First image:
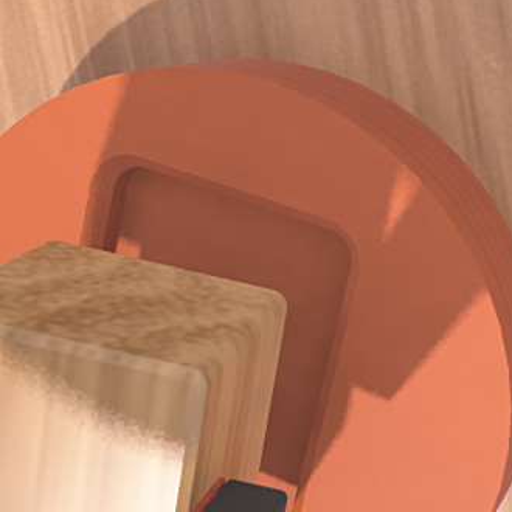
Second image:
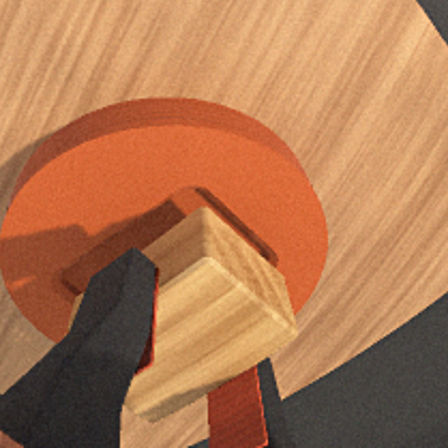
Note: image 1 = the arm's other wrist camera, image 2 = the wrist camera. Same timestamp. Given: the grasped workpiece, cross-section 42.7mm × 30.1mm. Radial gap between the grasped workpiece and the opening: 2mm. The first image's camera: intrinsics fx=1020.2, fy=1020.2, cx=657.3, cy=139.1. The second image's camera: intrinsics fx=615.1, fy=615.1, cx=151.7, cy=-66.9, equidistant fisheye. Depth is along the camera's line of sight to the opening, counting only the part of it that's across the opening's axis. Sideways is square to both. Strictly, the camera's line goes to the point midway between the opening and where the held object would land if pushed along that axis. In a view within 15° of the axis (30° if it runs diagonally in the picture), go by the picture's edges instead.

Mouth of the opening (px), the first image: (193, 365)
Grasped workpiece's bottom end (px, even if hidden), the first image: (146, 420)
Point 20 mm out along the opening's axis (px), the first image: (90, 430)
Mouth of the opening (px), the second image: (164, 276)
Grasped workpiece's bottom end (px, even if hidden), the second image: (178, 291)
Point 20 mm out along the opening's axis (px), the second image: (168, 330)
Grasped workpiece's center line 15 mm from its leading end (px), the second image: (177, 328)
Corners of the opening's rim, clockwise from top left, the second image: (51, 282), (193, 186), (276, 262), (139, 347)
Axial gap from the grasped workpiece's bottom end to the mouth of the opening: 8.9 mm
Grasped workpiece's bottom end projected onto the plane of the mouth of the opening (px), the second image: (175, 268)
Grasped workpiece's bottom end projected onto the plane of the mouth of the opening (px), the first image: (188, 392)

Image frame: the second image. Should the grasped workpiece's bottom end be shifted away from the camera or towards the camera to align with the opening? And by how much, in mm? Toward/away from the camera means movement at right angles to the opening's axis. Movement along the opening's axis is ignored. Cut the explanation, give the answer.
2.4 mm away

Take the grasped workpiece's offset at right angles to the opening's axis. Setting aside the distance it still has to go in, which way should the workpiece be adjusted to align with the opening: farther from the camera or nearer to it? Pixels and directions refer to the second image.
Farther

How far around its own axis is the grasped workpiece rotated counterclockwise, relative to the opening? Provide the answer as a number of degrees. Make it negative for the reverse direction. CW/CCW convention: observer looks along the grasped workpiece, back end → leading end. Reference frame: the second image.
2.4

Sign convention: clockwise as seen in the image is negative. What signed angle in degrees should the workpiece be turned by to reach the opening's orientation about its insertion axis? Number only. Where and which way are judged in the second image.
-2.4

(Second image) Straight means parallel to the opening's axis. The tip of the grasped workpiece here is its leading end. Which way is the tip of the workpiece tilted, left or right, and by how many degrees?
Right, 3.8 degrees

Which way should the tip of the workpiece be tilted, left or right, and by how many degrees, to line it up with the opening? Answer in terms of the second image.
Left, 3.8 degrees

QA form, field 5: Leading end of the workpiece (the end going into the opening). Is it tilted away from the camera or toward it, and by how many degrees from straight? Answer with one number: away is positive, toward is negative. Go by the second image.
7.2°

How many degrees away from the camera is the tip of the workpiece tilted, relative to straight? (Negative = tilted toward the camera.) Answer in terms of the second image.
7.2°
